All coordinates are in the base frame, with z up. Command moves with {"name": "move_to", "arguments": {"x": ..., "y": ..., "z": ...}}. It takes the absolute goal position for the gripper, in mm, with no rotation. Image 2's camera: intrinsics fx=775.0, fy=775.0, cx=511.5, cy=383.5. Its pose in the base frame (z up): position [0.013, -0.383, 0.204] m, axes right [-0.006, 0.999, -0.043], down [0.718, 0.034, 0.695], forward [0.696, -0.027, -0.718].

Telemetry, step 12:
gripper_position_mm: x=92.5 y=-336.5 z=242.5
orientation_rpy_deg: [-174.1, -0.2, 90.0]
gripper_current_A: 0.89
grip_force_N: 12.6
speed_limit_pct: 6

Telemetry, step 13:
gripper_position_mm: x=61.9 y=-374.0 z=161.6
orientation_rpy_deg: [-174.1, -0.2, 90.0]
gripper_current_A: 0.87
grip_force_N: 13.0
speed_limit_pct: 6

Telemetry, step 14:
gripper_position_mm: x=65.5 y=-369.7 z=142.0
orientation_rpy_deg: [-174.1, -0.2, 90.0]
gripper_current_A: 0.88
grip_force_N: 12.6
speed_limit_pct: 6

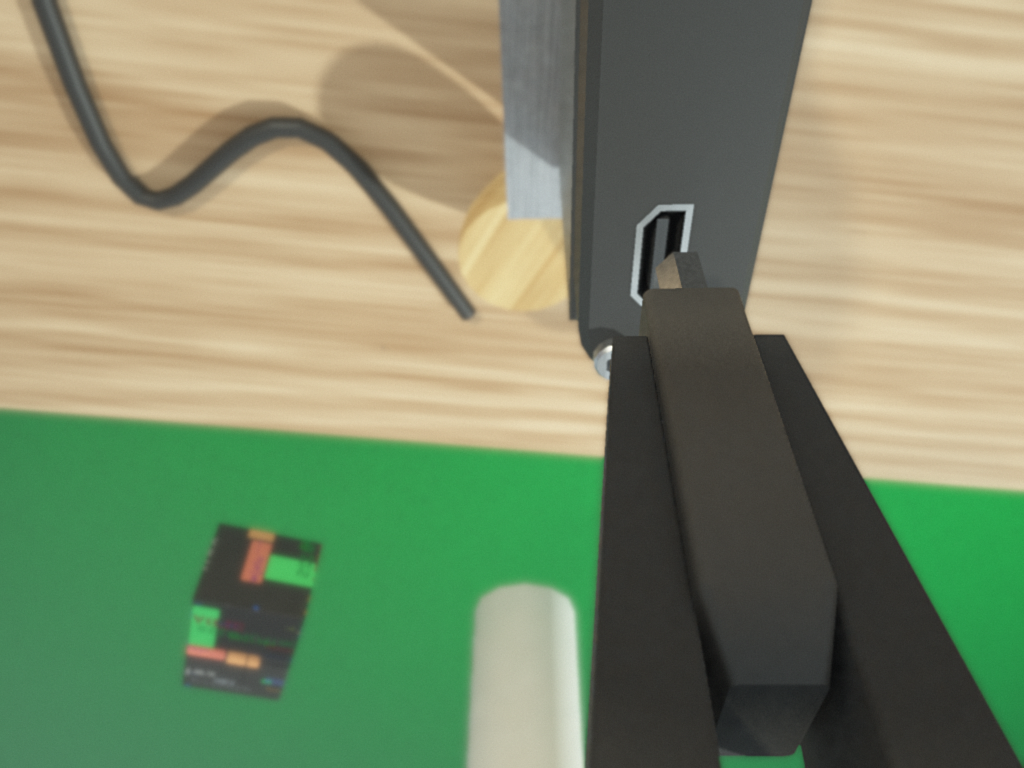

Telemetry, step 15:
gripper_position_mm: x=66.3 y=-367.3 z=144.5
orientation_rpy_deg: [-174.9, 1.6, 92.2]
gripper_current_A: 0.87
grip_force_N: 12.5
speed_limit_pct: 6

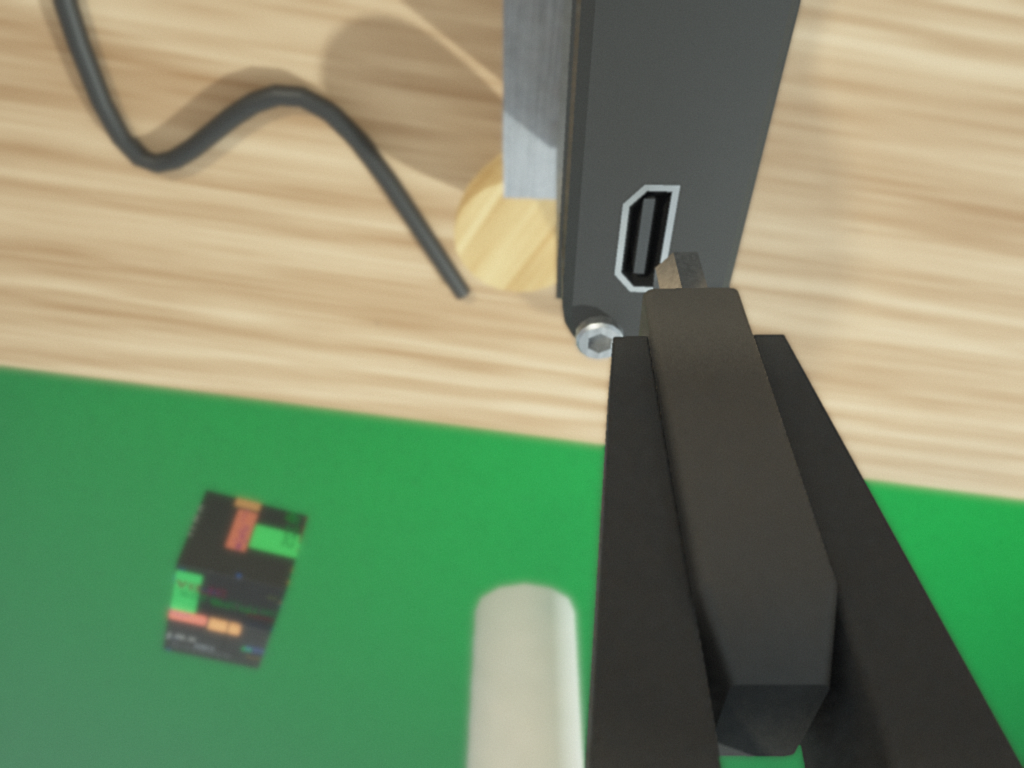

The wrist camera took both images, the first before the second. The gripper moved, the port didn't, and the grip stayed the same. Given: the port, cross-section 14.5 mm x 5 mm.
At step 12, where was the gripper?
x=92.5 y=-336.5 z=242.5

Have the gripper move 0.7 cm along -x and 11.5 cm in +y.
{"name": "move_to", "arguments": {"x": 59.3, "y": -252.3, "z": 144.5}}
